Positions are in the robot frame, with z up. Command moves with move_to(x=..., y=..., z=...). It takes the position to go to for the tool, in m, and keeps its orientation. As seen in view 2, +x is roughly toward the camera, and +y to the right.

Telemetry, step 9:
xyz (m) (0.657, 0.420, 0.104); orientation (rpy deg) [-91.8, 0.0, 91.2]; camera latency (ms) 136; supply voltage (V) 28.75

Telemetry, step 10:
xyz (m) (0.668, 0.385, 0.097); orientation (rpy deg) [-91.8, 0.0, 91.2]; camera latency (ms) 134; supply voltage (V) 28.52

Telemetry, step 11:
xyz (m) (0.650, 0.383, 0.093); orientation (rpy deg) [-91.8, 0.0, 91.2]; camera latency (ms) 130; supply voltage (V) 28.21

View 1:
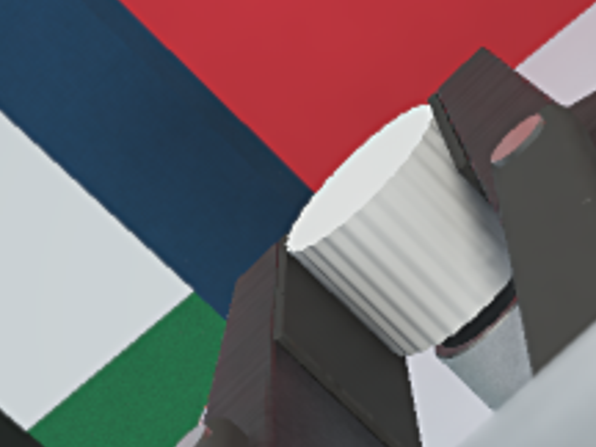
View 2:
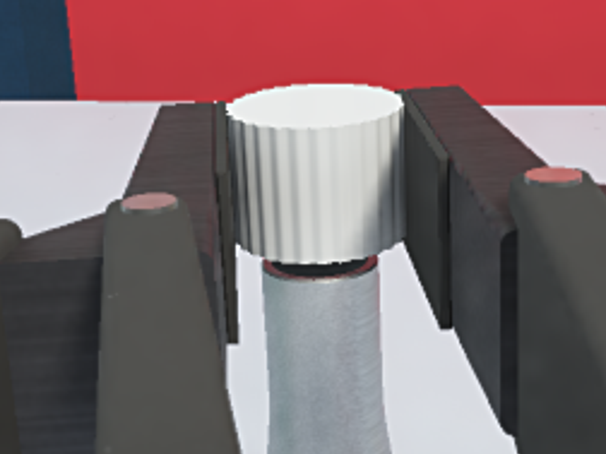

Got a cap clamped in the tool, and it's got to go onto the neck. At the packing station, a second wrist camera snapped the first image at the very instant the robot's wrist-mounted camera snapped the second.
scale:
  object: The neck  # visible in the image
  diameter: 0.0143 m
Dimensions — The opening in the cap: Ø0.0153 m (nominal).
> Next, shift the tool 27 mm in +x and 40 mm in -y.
move_to(x=0.677, y=0.343, z=0.093)
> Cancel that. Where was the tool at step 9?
(0.657, 0.420, 0.104)
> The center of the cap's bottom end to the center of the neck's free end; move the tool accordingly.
move_to(x=0.651, y=0.383, z=0.090)
